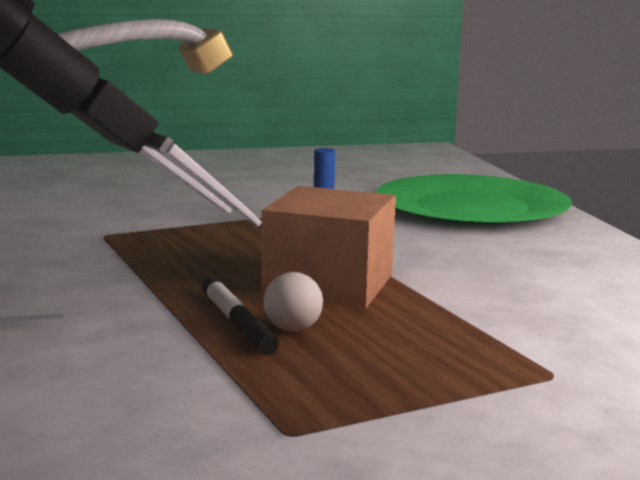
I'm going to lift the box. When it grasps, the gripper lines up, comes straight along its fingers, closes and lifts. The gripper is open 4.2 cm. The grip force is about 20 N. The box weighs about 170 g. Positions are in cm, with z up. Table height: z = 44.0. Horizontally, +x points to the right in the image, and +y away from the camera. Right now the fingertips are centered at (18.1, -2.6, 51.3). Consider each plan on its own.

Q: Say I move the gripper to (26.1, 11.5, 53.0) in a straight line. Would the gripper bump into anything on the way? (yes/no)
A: yes

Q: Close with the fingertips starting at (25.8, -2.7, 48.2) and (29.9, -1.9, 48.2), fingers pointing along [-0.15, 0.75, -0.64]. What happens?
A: A finger hits the box on the way in.
